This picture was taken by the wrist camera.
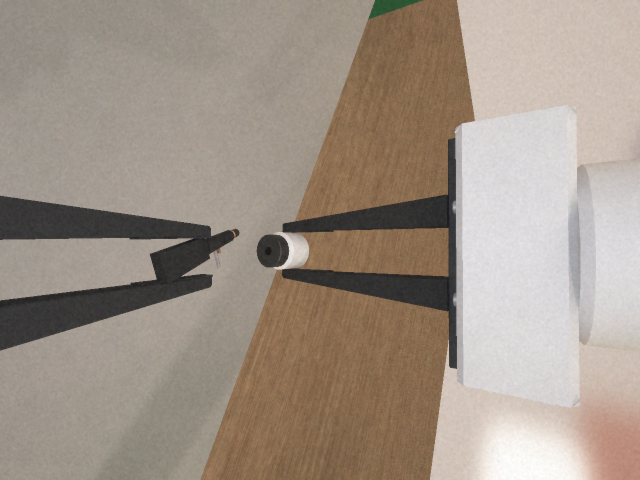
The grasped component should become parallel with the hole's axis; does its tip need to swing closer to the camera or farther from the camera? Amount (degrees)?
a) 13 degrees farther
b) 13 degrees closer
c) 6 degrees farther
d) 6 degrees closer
b
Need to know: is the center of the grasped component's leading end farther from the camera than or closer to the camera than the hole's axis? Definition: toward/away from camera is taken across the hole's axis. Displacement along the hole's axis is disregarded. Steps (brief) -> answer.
Tip at [236, 232], hole at [268, 251]
Gap along the axis ≈ 18.4 mm
Pushed straight in, it lands at [263, 233]
Its miss has a component of 5.4 px farther from the camera
Scale that way ≈ 1.43 px/mm
Offset = 5.4 / 1.43 = 3.8 mm
Final answer: farther
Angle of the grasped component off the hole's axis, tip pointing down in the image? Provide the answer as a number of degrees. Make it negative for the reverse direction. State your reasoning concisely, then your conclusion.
Tip at [236, 232]
30 mm back along its center line: [193, 252]
If it were straight, that would be at [179, 229]
The difference has a component of 22.5 px down in the image
At about 2.5 px/mm, that's 22.5 / 2.5 = 9.0 mm
Its back end leans asin(9.0 / 30) = 17° that way, so its tip points up in the image
Final answer: -17
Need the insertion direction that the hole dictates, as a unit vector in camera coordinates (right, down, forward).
[0.55, 0.01, 0.83]
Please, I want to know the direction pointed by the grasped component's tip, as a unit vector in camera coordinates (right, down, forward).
[0.34, -0.29, 0.90]
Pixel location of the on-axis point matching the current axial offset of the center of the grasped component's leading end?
[241, 251]
